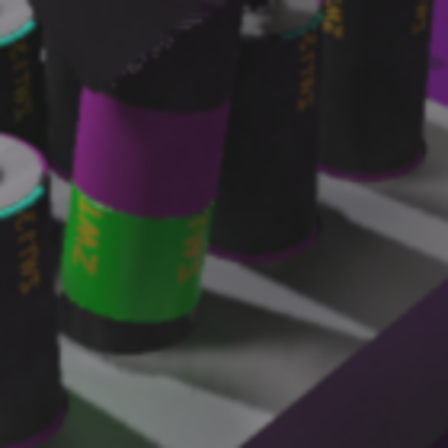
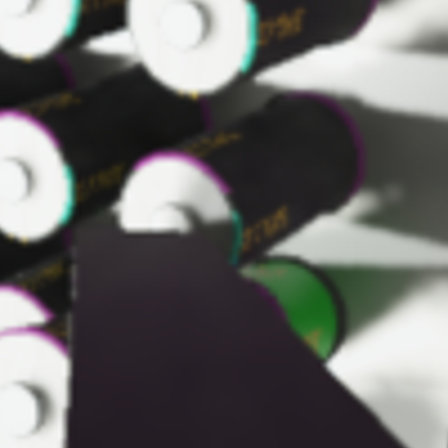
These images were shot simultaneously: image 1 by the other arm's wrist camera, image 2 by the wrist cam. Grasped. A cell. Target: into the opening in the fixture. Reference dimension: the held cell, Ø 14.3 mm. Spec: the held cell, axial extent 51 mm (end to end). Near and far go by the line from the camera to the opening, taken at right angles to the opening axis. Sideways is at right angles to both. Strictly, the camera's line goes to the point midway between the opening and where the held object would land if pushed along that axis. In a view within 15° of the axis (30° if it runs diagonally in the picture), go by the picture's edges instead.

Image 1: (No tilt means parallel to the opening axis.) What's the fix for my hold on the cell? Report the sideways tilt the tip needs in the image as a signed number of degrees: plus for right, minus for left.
9°
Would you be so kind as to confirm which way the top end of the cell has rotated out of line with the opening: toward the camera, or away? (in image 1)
Away
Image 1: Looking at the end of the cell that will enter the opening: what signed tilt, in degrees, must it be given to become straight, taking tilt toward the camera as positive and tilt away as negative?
-9°
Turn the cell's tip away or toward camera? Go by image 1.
away
